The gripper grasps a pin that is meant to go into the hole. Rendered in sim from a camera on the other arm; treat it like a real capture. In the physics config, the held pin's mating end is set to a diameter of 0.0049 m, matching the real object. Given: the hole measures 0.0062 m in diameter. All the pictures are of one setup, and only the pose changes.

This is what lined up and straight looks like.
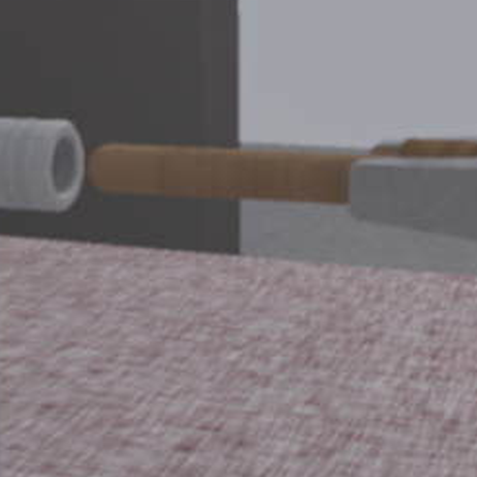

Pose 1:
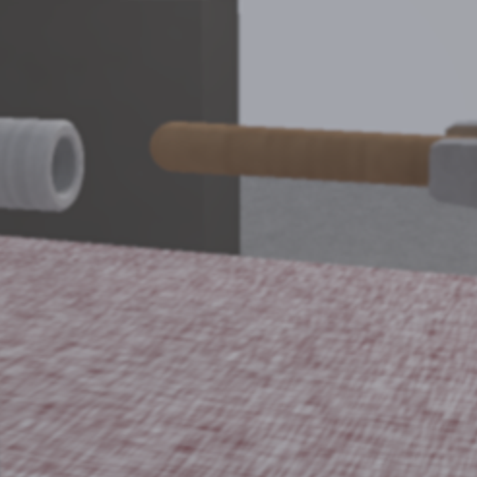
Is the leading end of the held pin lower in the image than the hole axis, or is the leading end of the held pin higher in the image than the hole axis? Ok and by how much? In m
0.0025 m higher

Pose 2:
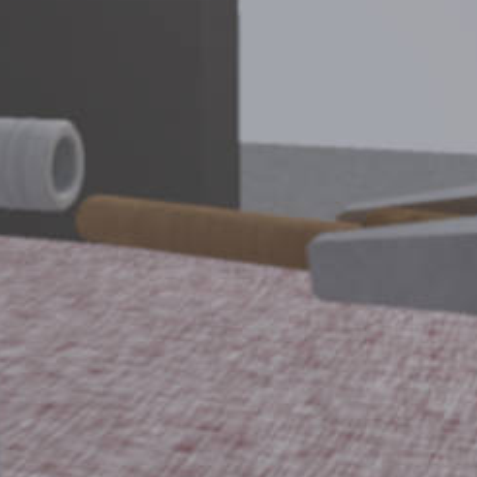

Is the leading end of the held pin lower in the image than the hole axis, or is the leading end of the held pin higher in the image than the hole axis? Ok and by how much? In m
0.0052 m lower
